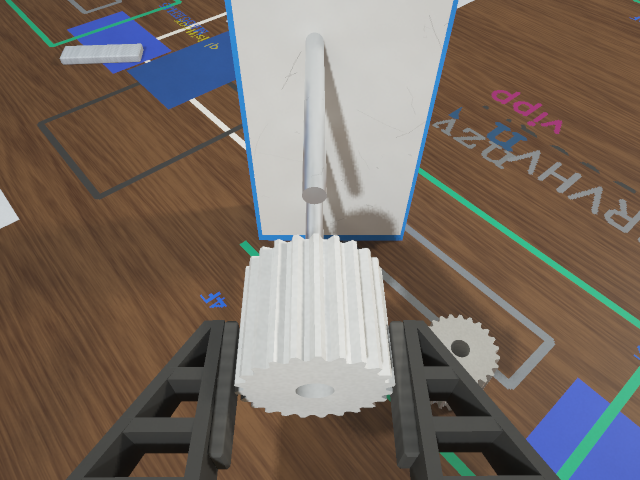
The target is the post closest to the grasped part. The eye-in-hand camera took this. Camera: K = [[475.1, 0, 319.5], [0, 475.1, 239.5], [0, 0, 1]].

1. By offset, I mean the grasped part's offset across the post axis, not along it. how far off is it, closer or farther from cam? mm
farther, 4 mm
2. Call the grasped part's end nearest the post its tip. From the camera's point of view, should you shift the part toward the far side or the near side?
The near side
